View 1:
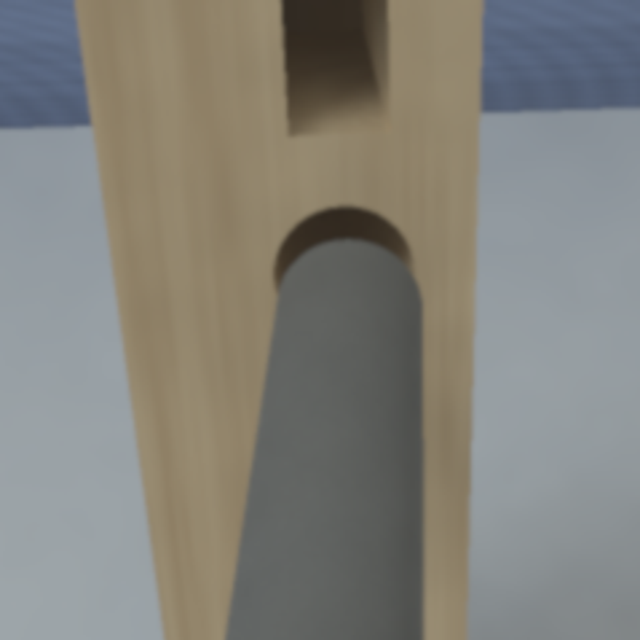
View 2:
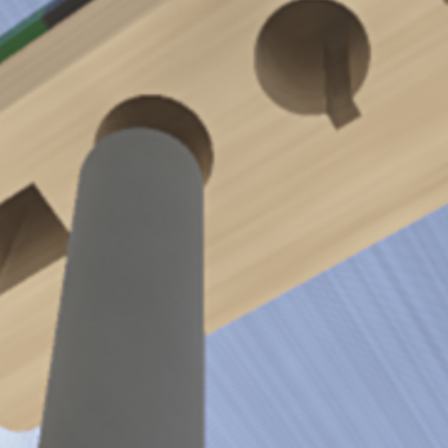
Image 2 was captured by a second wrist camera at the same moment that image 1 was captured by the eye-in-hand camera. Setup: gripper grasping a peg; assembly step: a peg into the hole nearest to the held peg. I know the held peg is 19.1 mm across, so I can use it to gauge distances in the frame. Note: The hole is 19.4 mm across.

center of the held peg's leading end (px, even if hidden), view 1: (350, 304)
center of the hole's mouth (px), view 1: (344, 275)
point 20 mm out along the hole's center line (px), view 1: (355, 343)
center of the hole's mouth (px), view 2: (153, 155)
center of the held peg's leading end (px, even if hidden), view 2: (141, 183)
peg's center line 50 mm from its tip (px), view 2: (128, 366)
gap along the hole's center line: 10.9 mm
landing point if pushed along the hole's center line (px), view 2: (147, 158)
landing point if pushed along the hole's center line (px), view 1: (344, 268)

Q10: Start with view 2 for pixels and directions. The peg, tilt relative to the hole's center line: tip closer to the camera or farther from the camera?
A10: closer

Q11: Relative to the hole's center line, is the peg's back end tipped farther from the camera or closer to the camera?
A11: farther

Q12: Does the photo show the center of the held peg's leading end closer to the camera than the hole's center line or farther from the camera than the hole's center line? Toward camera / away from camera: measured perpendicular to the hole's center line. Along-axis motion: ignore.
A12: farther

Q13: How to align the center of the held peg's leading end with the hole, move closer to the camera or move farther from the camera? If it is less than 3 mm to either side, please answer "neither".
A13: neither

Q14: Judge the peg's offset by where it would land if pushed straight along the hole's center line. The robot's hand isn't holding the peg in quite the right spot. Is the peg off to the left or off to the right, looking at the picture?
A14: It's off to the left.
